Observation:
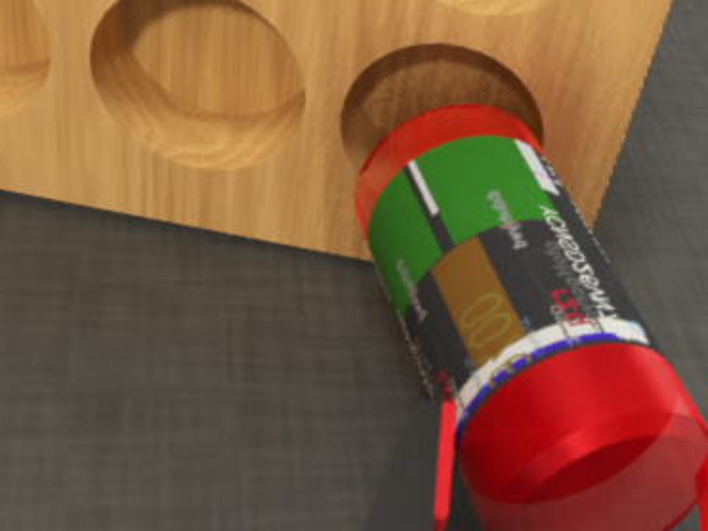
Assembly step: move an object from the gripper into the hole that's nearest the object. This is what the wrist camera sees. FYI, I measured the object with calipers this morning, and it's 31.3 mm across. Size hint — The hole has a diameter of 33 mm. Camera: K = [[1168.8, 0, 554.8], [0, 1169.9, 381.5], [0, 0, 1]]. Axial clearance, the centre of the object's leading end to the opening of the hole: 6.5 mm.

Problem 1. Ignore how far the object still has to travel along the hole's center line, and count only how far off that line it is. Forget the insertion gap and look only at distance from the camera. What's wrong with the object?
Too far from the camera.
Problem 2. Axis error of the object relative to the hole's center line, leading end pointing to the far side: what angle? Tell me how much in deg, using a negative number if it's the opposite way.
-0.6
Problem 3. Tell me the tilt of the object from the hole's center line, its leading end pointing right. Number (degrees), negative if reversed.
-21.6
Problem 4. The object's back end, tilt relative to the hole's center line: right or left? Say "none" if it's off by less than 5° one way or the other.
right
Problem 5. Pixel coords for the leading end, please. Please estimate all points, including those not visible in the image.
(445, 180)
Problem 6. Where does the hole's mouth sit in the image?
(442, 135)
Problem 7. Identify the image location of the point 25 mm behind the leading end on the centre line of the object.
(497, 282)
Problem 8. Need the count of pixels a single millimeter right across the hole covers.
6.2
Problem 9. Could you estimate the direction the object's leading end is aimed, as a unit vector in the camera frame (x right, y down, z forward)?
[-0.36, -0.71, 0.60]
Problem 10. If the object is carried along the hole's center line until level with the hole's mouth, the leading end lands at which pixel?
(448, 157)
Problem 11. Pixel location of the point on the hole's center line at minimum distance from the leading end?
(439, 158)
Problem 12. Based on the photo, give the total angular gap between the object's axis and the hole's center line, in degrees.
21.6°
